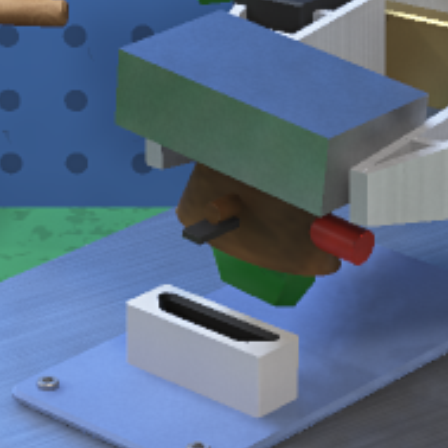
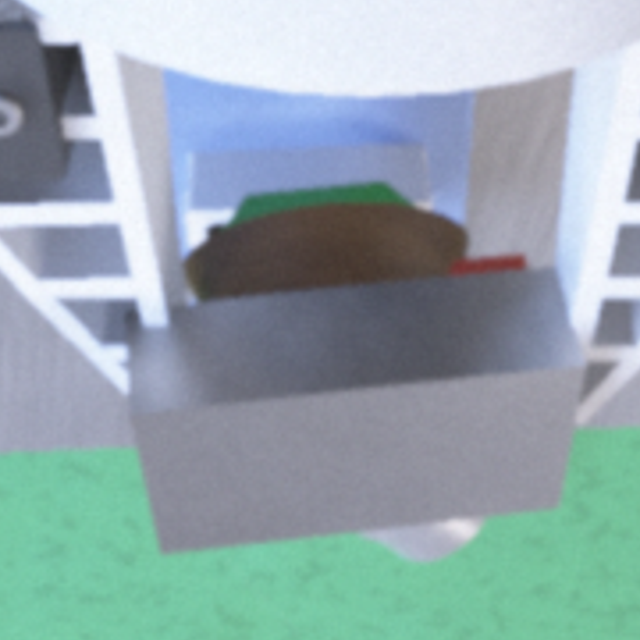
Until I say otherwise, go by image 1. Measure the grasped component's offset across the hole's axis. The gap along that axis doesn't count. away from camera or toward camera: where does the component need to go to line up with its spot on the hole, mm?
toward camera, 6.7 mm
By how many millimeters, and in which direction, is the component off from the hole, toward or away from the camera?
6.7 mm away from the camera
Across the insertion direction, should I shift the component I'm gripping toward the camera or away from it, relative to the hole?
I should shift it toward the camera.
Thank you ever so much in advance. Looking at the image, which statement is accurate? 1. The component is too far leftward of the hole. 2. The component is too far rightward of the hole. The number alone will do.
2
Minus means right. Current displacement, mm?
-6.9 mm
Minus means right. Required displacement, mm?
6.9 mm
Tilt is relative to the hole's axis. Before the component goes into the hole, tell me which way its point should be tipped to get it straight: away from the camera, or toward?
Toward
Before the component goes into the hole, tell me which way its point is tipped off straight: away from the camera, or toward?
Away
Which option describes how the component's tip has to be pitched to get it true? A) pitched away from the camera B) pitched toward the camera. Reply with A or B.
B
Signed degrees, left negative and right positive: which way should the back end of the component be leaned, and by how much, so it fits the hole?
-3°
